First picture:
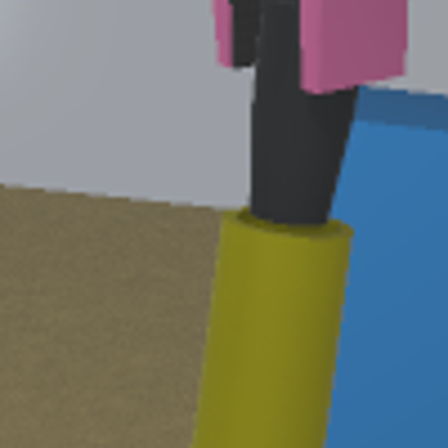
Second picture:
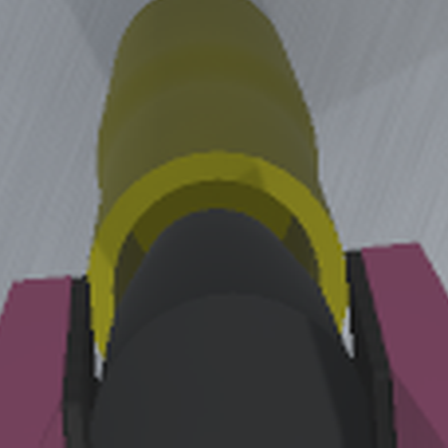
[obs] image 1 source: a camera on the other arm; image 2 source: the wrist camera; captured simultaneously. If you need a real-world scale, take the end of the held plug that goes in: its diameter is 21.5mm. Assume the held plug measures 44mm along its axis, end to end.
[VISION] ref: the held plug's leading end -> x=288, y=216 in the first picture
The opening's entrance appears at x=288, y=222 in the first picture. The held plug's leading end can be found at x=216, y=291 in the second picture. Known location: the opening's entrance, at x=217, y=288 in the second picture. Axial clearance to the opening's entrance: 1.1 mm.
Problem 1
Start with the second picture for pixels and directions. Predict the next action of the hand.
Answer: It's lined up and straight, so guide it straight in.
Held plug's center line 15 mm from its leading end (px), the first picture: x=298, y=145
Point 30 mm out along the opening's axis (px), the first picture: x=307, y=78
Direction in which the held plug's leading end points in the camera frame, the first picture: [-0.13, 0.99, 0.00]
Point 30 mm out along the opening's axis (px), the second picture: x=224, y=381
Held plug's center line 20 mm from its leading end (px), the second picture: x=222, y=350
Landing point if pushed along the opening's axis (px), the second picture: x=216, y=288
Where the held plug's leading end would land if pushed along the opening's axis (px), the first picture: x=288, y=222

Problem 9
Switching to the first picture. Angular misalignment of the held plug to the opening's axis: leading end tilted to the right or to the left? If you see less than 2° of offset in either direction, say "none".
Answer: none
